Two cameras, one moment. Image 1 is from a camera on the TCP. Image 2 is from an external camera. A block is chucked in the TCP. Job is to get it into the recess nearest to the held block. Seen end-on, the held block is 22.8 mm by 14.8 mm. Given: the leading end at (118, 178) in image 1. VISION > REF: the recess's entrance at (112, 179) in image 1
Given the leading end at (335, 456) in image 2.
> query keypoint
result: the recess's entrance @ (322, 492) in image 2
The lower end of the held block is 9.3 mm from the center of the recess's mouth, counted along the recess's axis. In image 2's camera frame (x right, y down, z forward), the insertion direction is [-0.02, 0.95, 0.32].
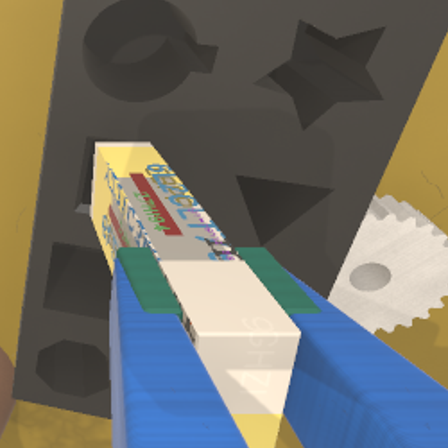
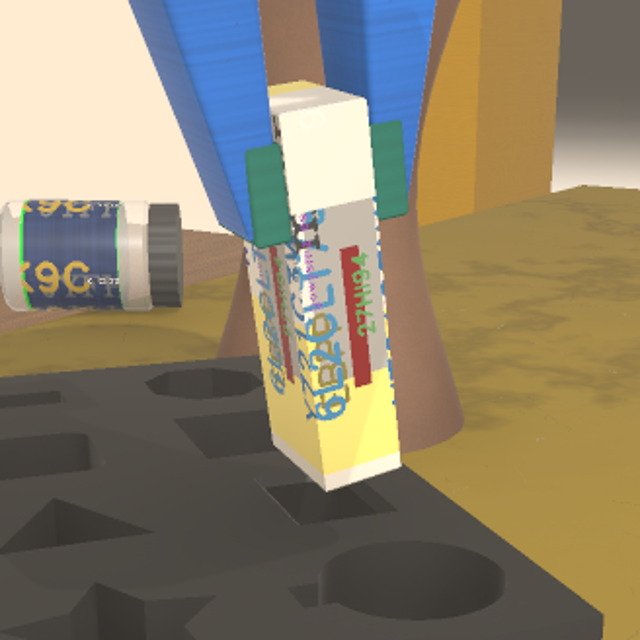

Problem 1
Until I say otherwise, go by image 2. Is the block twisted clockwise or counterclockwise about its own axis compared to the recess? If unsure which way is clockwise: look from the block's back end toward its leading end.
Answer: counterclockwise
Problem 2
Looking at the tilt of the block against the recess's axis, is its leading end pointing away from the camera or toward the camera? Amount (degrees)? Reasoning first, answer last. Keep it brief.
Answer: If it were straight, the block would be seen about 71° from end-on
It's seen about 63° from end-on
Its back end leans 71 - 63 = 8° toward the camera, so its leading end points away from the camera
Final answer: 8° away
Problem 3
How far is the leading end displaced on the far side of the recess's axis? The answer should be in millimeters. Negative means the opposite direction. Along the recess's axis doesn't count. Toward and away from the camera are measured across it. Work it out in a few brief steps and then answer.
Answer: Image 2: leading end at (335, 456), recess at (322, 492)
Image 1: leading end at (118, 178), recess at (112, 179)
Let g be the gap along the axis, d the offset away from image 2's camera, and s the offset to the right in image 2
s ≈ 2.4 mm
In image 2 it looks 6.6 mm out along the axis: 0.94 g + 0.35 d = 6.6
In image 1 it looks 1.8 mm across the axis (right is positive): -0.62 d - 0.79 s = 1.8
Solving: g = 9.2 mm, d = -6.0 mm
Final answer: -6.0
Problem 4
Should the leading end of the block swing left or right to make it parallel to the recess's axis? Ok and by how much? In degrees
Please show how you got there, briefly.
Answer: Leading end at (335, 456)
50 mm back along its center line: (303, 187)
If it were straight, that would be at (336, 178)
The difference has a component of 32.8 px left
At about 6.02 px/mm, that's 32.8 / 6.02 = 5.4 mm
Its back end leans asin(5.4 / 50) = 6° that way, so its leading end points right
Final answer: 6° left
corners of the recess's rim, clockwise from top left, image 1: (92, 142), (146, 150), (131, 215), (81, 207)
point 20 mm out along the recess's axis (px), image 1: (119, 222)
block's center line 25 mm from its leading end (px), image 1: (148, 232)
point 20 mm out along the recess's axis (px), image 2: (322, 391)
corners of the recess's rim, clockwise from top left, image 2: (263, 478), (338, 468), (384, 508), (304, 520)
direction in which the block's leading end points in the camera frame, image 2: [0.08, 0.89, 0.45]
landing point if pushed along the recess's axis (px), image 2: (335, 504)
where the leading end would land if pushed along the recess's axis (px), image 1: (115, 161)
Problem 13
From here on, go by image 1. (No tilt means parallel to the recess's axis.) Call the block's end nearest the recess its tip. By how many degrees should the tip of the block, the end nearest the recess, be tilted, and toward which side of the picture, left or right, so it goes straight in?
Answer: 10° to the right
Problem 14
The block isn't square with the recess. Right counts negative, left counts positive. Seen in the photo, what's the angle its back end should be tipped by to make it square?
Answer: 10°
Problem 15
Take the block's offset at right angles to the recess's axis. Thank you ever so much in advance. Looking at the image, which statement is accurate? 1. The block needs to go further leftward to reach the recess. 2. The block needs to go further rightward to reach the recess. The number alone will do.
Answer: 1
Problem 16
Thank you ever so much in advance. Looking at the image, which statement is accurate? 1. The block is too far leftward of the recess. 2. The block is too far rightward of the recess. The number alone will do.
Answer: 2
